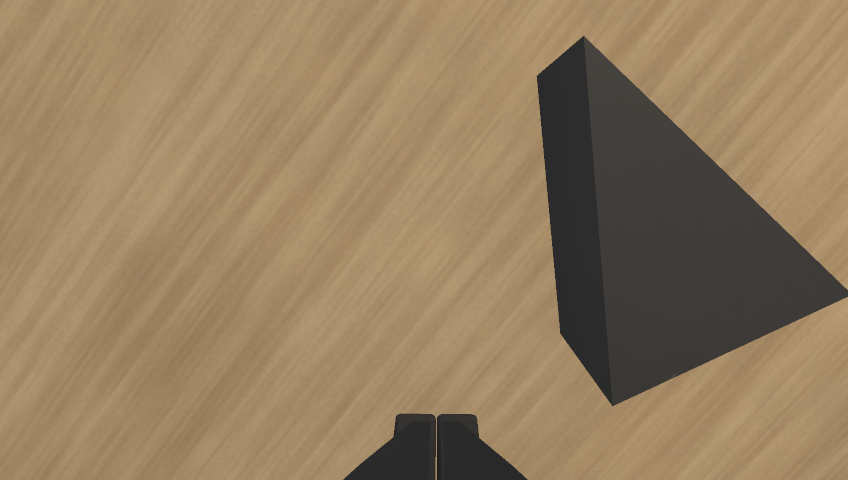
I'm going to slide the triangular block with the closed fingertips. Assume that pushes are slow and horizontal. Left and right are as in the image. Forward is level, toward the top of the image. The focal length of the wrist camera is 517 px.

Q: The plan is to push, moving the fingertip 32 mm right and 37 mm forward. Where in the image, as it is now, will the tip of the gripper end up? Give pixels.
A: (607, 252)

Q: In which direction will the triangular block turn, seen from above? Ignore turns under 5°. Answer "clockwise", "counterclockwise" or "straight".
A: counterclockwise
